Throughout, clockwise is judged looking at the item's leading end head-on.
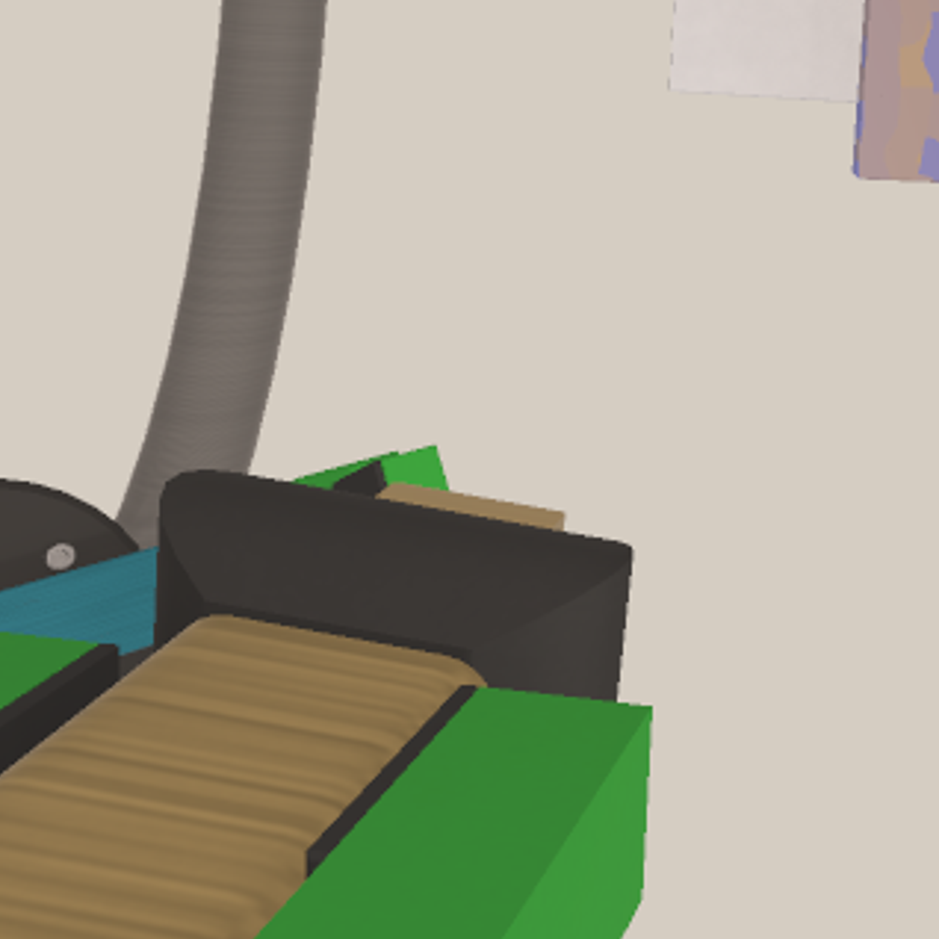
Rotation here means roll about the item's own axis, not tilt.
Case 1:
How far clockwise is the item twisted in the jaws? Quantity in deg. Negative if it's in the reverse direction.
-4.3
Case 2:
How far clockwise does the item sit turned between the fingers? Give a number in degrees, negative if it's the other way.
-4.3
